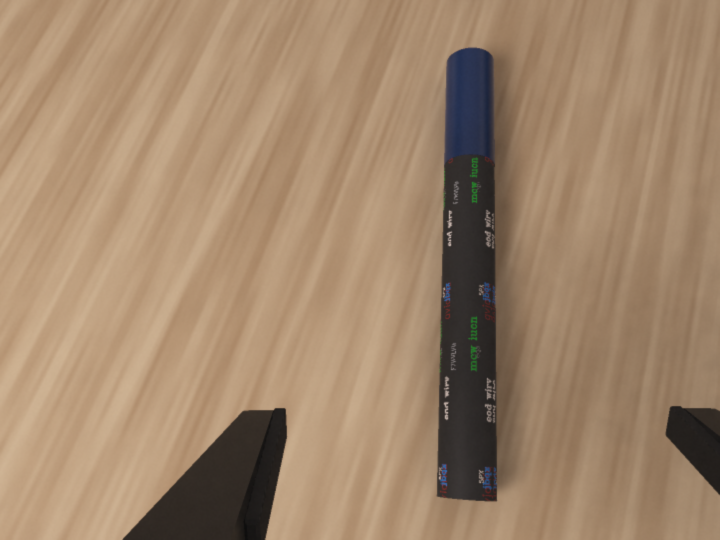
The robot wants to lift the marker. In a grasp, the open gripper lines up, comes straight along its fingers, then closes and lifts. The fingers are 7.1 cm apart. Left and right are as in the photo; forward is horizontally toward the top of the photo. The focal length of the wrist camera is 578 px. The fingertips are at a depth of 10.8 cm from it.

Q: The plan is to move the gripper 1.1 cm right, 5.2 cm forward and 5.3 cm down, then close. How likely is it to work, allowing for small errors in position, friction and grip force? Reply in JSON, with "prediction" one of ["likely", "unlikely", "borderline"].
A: {"prediction": "borderline"}
